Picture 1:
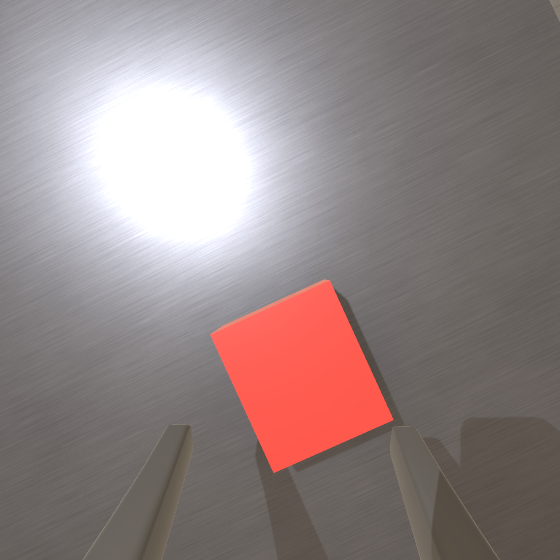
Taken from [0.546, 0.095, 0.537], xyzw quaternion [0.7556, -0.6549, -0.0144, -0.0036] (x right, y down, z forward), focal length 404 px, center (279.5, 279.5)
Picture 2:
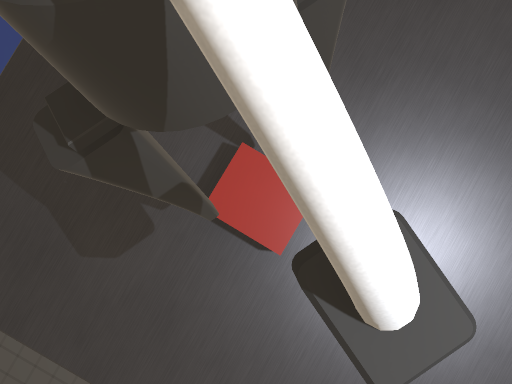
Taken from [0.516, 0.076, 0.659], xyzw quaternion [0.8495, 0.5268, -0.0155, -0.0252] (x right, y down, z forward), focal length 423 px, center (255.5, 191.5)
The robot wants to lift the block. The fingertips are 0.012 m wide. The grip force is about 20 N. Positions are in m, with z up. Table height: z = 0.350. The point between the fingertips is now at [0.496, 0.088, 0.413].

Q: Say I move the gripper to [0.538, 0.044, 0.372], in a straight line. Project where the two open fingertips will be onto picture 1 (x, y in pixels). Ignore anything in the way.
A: [337, 311] and [489, 312]

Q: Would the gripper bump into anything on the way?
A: Yes

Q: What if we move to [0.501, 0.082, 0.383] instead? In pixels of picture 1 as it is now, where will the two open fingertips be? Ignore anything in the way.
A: [227, 395] and [387, 396]

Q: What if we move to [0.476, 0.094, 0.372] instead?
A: [194, 443] and [343, 445]
